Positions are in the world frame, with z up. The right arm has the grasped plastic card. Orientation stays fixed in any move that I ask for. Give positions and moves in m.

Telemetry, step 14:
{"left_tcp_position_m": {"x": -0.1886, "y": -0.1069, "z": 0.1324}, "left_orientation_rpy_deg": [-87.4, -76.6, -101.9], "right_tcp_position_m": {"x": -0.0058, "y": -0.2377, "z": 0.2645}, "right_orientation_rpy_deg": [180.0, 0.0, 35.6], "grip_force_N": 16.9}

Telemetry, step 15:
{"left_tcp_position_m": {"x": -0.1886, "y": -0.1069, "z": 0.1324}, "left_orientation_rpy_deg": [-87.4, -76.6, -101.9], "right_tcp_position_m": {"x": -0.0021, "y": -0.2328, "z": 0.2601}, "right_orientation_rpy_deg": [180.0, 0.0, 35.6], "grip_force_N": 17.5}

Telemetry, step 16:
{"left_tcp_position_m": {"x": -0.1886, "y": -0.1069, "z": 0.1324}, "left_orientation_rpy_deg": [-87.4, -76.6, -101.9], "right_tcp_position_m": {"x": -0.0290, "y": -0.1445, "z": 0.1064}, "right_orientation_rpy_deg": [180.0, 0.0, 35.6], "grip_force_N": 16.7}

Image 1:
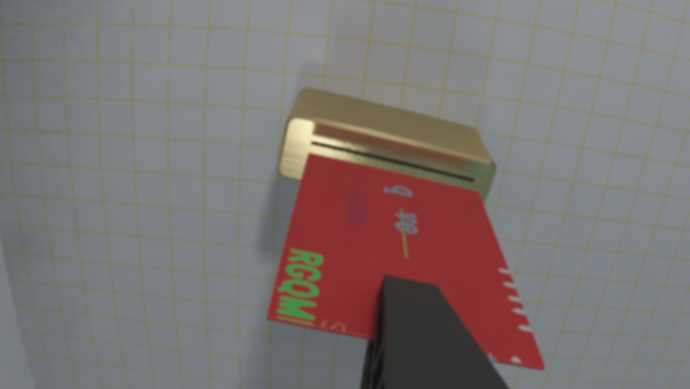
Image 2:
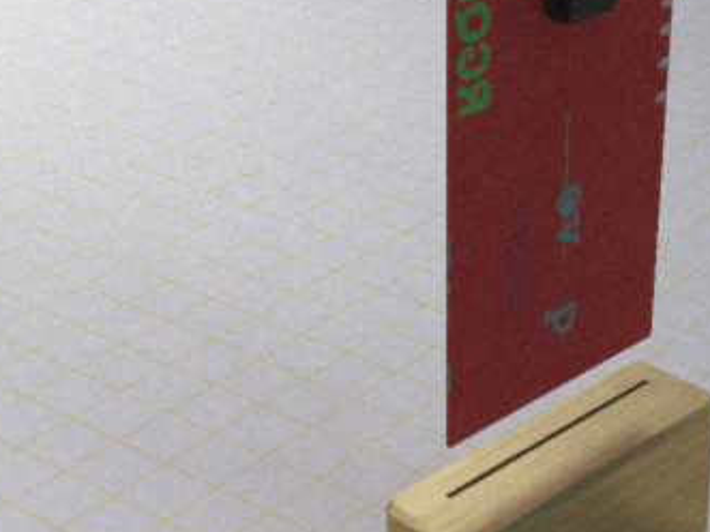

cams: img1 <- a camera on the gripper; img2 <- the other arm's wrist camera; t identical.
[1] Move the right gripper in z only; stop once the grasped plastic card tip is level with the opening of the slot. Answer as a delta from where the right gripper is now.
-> {"x": 0.0000, "y": 0.0000, "z": -0.0101}

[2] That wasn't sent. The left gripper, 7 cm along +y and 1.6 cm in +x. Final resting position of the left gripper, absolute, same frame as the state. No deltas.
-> {"x": -0.1726, "y": -0.0369, "z": 0.1324}
